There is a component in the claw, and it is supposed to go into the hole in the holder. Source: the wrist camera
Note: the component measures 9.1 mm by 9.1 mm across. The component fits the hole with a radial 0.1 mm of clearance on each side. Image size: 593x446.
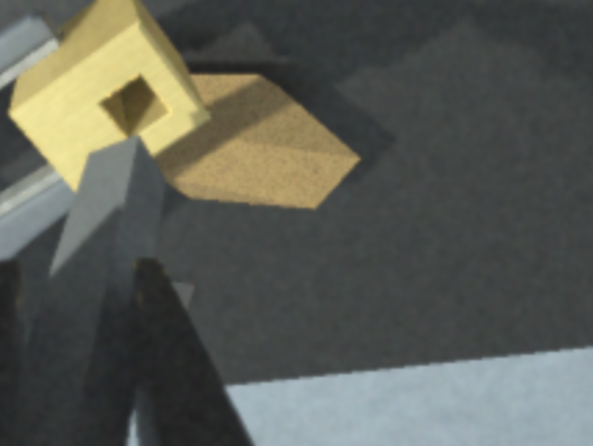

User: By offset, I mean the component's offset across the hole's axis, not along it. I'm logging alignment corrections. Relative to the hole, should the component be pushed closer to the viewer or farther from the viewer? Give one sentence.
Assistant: It should be pushed closer to the viewer.
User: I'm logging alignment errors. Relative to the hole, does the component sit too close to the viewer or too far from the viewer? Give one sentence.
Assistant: It sits too far from the viewer.
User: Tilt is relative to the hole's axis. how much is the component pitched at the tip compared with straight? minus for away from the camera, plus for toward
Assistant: +7°
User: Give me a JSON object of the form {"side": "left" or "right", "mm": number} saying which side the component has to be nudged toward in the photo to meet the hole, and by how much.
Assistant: {"side": "right", "mm": 3.2}
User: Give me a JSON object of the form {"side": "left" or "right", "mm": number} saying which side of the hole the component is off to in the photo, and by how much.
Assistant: {"side": "left", "mm": 3.2}
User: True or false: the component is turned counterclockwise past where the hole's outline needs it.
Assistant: False
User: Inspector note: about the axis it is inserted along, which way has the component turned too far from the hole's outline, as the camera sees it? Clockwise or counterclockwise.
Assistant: clockwise
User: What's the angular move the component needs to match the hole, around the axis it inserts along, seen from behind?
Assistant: 7 degrees counterclockwise
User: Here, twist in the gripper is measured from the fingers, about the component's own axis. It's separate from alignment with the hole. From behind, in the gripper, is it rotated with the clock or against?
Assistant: against
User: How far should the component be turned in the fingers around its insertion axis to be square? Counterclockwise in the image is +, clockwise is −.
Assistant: -30°
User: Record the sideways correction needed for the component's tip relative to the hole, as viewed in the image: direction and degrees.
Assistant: Left, 13°
